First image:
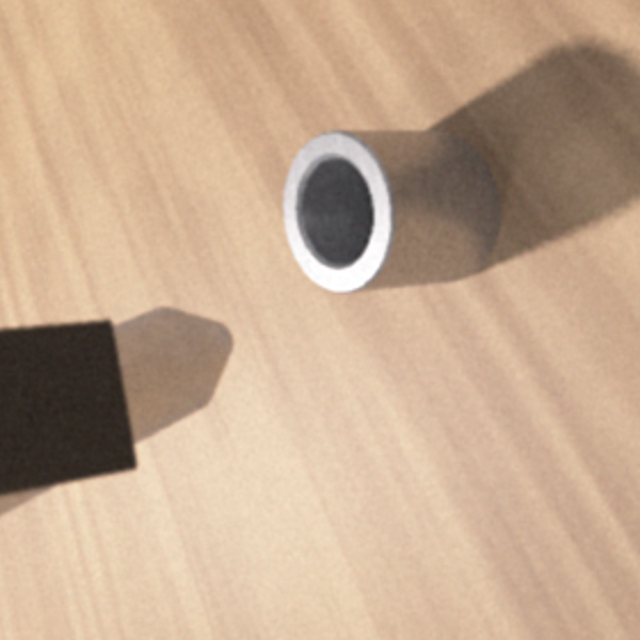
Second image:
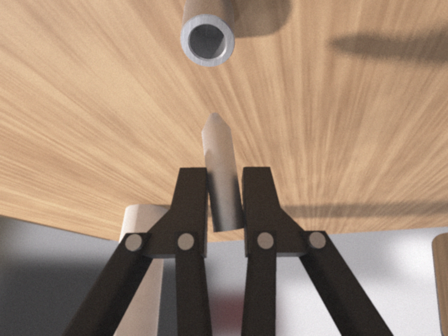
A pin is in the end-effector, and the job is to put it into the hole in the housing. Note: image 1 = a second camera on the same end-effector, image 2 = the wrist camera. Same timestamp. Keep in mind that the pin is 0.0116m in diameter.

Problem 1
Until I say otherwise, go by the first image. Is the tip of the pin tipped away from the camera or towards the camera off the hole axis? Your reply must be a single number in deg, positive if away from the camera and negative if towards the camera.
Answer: 10
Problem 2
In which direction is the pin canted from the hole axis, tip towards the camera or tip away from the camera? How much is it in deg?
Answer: away, 10 degrees
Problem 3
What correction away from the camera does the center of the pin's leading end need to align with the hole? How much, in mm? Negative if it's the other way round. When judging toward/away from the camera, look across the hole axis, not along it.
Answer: 5.0
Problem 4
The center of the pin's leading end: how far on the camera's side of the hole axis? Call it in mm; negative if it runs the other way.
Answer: 5.0
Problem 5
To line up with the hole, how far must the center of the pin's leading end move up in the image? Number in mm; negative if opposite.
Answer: 14.0
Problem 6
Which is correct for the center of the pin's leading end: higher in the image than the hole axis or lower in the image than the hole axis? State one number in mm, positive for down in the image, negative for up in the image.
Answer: 14.0
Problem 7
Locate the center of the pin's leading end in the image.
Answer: x=220, y=338
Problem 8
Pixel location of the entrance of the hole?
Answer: x=332, y=211
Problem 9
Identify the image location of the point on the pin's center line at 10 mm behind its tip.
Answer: x=156, y=368
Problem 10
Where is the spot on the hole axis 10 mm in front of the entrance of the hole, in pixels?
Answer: x=271, y=214
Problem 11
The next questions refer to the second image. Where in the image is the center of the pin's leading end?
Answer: x=214, y=114
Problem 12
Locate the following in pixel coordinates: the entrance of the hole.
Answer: x=207, y=43
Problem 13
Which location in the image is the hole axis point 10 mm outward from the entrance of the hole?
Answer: x=206, y=61
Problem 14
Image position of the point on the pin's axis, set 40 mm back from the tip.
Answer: x=227, y=215
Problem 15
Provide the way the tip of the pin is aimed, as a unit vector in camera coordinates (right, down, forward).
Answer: [-0.13, -0.97, 0.22]
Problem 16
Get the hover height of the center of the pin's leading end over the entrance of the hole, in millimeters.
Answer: 22.9 mm
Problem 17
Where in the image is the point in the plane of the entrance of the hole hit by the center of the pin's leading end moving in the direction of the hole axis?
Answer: x=214, y=75
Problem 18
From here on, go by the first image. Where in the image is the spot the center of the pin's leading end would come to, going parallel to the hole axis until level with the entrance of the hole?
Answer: x=374, y=319
